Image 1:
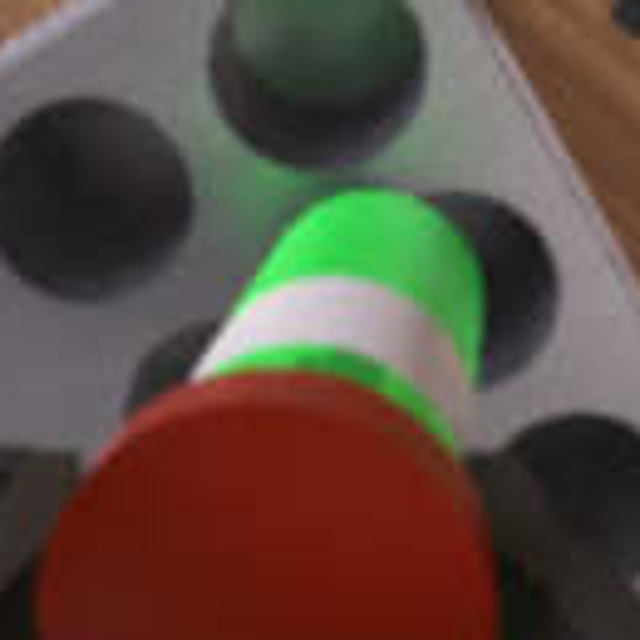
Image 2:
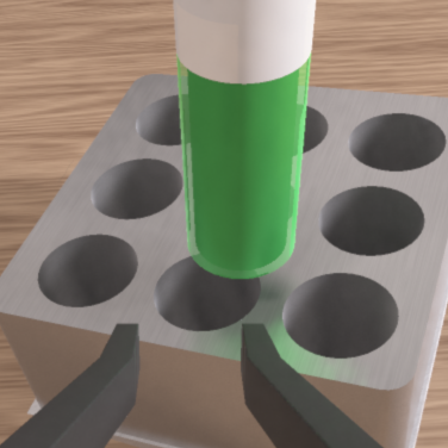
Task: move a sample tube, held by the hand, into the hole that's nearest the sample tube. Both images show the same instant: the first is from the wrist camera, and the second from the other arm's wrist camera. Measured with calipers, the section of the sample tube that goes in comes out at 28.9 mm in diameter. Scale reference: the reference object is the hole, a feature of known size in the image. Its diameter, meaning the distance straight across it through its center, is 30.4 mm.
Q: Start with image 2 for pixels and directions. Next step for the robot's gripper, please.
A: Tilt the sample tube's back end 5.6° left, pivoting on its leading end. Move the sample tube 11 mm left and 4 mm towards the camera. Then push it straight in.
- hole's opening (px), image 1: [454, 294]
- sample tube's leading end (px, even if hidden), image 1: [374, 296]
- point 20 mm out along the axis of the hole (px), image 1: [460, 336]
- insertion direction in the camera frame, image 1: [0.05, -0.38, 0.92]
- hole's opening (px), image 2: [206, 290]
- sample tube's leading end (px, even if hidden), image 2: [240, 243]
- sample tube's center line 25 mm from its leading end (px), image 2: [241, 168]
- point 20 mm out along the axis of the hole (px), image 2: [197, 237]
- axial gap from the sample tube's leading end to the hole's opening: 12 mm
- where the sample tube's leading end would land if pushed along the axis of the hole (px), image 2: [244, 274]
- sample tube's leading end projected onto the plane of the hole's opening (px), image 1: [374, 272]
